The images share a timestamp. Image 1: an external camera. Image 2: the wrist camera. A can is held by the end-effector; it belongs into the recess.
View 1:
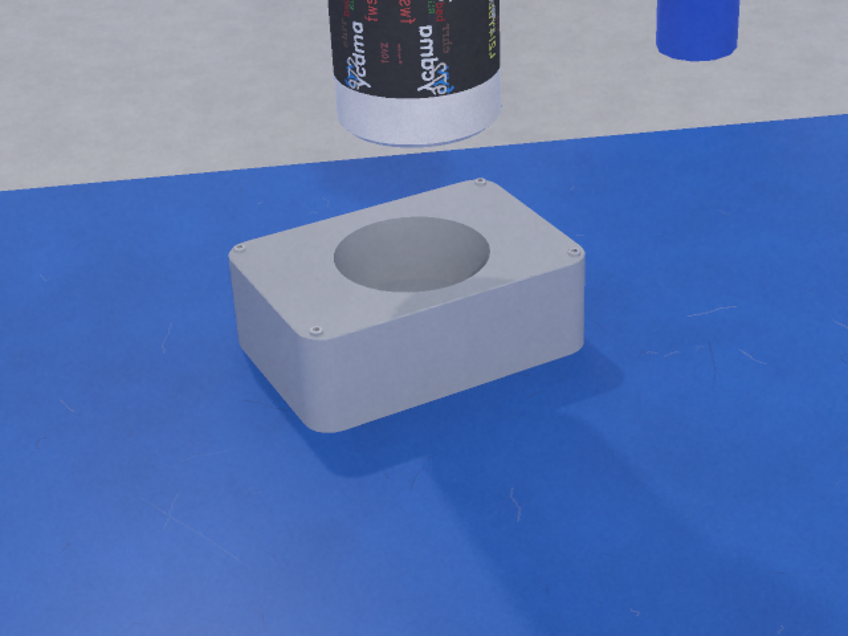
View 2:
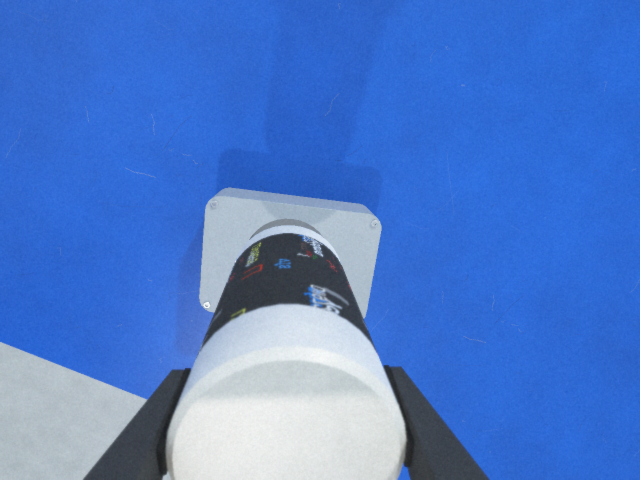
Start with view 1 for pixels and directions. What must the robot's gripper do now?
Move the can 5 mm left and 9 mm to the far side. Then slide it straight in.
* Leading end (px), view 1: (419, 115)
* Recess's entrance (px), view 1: (411, 252)
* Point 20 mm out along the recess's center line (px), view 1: (409, 202)
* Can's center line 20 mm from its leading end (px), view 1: (416, 58)
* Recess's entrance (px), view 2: (287, 261)
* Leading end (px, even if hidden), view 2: (288, 277)
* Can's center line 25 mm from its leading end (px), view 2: (288, 296)
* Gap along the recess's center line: 57 mm
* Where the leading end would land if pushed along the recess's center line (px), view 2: (288, 246)
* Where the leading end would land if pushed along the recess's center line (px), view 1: (426, 264)
